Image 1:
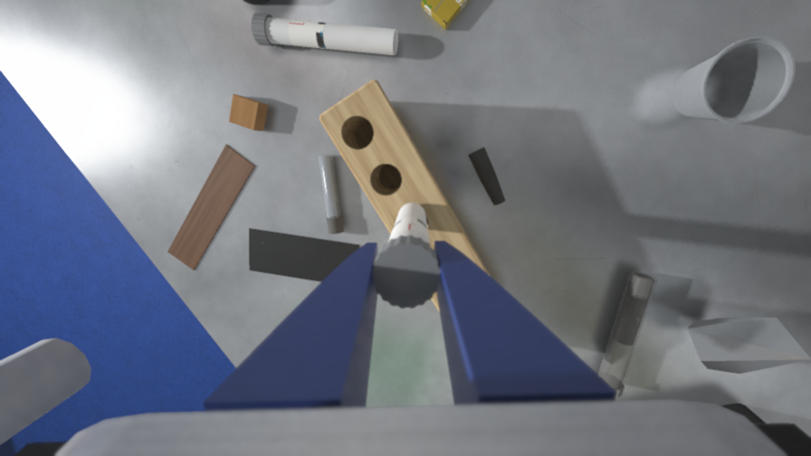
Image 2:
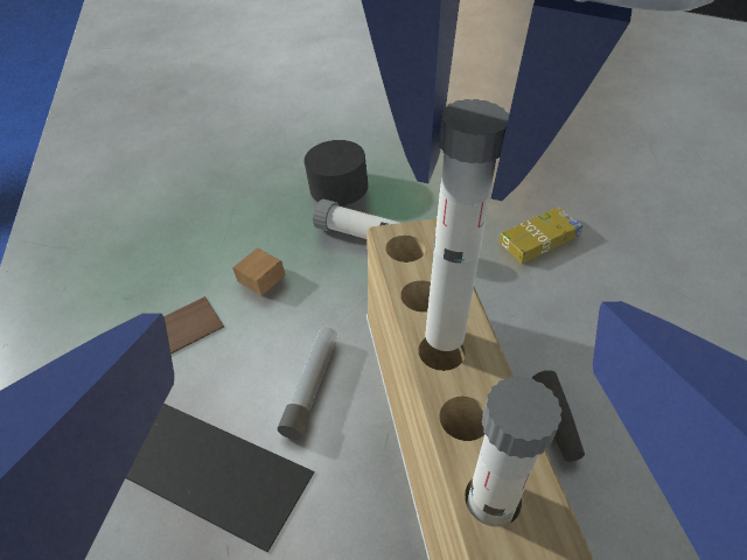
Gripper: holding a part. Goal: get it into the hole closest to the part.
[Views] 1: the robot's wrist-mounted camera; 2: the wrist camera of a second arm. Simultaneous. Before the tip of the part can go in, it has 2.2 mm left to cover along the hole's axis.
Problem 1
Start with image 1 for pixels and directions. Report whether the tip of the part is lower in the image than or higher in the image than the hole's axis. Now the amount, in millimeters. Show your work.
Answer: Tip at (412, 215), hole at (412, 224)
Gap along the axis ≈ 2.2 mm
Pushed straight in, it lands at (412, 215)
Its miss has a component of 9.3 px up in the image
Scale that way ≈ 1.73 px/mm
Offset = 9.3 / 1.73 = 5.4 mm
=> 5.4 mm higher
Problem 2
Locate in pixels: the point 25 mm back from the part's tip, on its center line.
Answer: (411, 224)
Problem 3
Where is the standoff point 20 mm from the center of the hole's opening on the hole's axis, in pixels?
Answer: (412, 232)
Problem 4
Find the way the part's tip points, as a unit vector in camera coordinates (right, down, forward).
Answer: [0.04, -0.21, 0.98]
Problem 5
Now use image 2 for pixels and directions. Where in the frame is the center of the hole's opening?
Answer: (441, 351)
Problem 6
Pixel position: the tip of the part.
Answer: (444, 337)
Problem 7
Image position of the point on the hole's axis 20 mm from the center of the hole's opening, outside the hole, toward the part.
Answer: (446, 317)
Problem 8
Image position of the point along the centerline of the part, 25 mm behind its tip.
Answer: (450, 292)
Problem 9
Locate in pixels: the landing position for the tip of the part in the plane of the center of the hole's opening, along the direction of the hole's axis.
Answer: (444, 340)
